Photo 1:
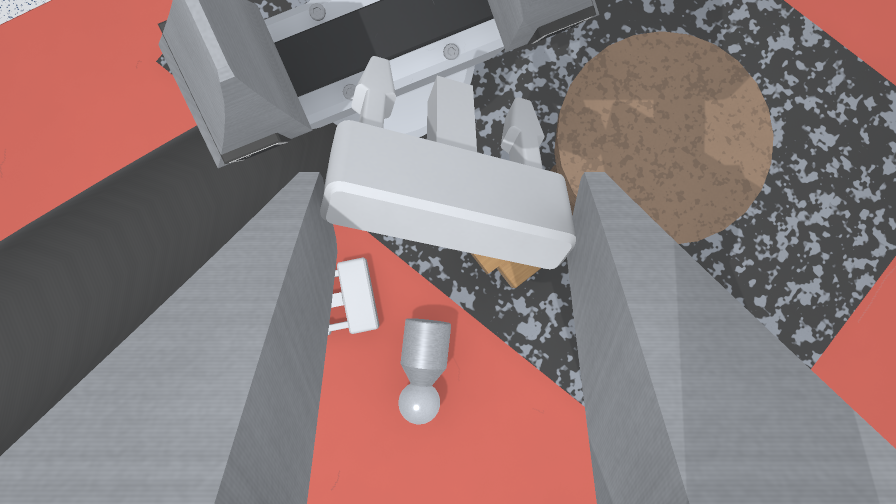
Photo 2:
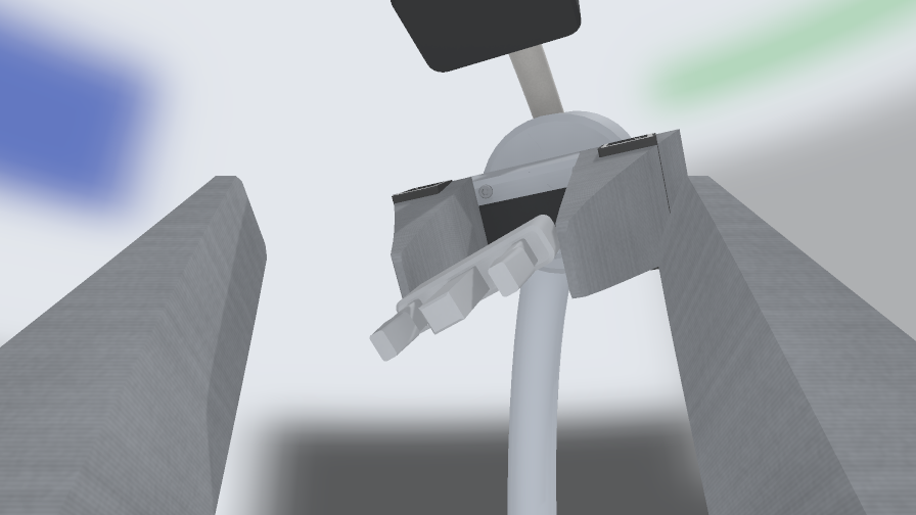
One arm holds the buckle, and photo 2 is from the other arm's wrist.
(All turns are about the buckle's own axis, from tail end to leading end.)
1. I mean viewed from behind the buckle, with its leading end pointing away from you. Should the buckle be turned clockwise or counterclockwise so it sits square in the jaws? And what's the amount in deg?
counterclockwise, 19 degrees
